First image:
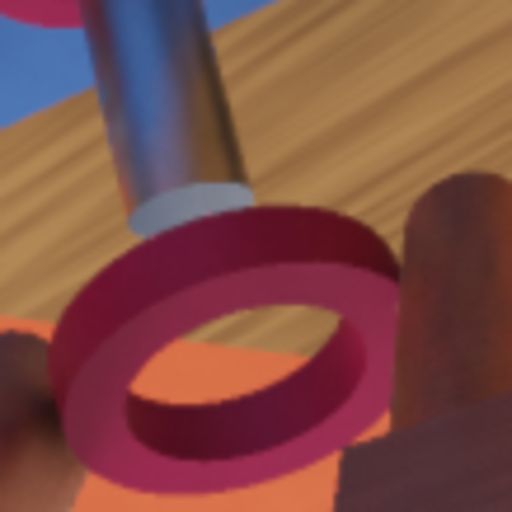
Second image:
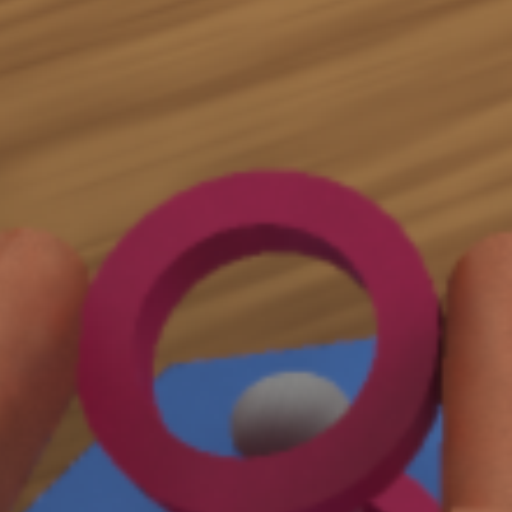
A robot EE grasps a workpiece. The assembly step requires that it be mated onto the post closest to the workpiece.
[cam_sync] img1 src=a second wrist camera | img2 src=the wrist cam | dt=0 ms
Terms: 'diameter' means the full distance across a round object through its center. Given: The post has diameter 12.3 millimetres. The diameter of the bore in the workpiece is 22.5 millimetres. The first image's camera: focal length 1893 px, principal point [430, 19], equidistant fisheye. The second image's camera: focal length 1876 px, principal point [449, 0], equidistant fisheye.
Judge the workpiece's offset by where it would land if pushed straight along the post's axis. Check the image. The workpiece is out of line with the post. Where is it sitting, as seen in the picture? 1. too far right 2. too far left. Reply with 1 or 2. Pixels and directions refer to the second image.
2

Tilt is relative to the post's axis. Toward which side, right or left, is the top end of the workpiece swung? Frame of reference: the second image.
left

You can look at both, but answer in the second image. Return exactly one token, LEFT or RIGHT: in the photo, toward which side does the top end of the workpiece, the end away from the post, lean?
LEFT

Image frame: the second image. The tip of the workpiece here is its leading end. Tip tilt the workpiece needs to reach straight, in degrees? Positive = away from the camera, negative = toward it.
-14°

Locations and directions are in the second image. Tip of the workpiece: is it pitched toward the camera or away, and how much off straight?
Away, 14°

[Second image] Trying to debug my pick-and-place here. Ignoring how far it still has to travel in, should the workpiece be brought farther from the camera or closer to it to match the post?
Farther
